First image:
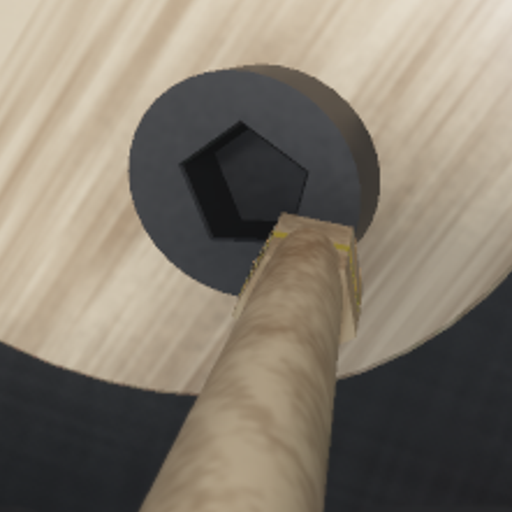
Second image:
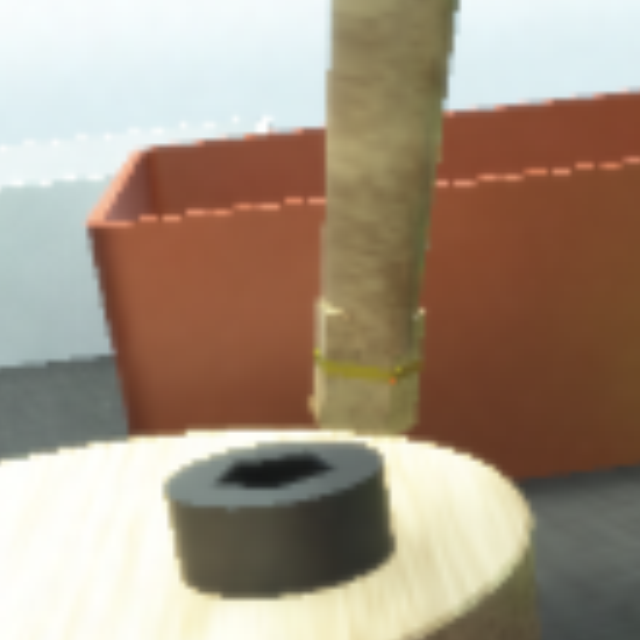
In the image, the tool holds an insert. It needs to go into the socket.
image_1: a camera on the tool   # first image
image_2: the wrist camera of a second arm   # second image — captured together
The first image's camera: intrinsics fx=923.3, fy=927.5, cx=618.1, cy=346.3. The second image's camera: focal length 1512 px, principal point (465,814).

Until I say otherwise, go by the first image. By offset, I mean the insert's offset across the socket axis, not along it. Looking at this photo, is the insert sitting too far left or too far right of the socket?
It's sitting too far right.
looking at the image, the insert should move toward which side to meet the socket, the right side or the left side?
the left side
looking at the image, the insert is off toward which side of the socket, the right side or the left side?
the right side
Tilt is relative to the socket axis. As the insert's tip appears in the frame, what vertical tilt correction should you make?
Tip tilted down
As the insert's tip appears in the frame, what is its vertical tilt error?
Tip tilted up
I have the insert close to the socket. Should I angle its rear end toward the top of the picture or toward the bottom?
Top
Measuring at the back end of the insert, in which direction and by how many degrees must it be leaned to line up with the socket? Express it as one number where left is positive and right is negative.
+8.7°
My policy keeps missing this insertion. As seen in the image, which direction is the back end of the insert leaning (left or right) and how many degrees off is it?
Right, 8.7 degrees
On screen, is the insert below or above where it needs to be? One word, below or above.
below
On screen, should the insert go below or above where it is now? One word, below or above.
above
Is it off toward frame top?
No
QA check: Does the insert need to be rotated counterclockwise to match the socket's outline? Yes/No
No
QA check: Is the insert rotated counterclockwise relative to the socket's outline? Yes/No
Yes
